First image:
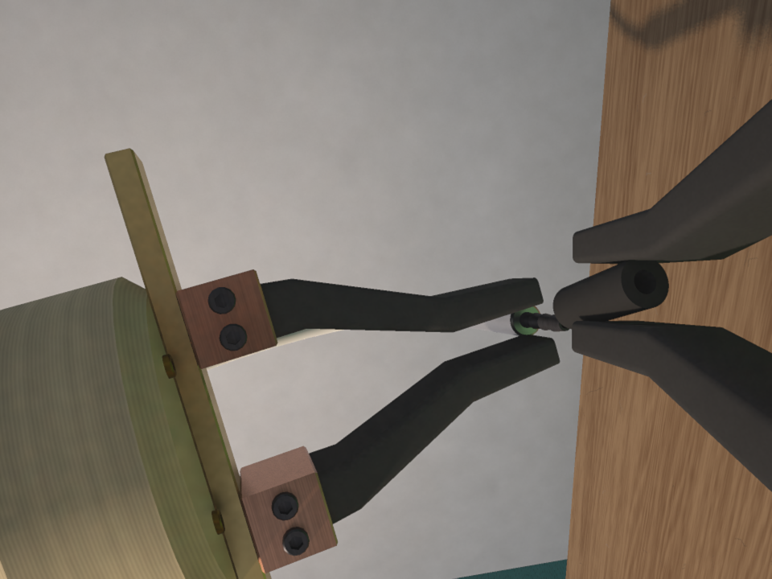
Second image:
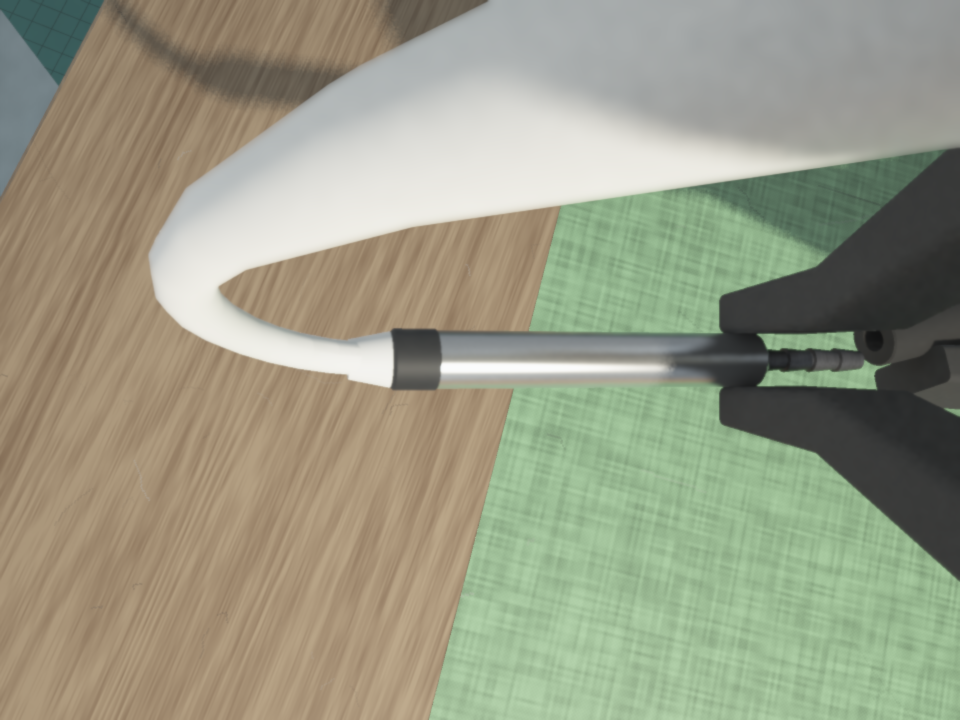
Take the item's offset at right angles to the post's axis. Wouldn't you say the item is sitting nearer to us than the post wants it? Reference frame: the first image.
Yes
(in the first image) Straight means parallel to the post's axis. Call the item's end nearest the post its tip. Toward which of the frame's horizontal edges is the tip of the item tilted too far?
Toward the bottom edge
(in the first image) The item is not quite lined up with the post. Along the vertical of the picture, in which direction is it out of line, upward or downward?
Upward
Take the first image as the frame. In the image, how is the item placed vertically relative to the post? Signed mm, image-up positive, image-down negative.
+4 mm
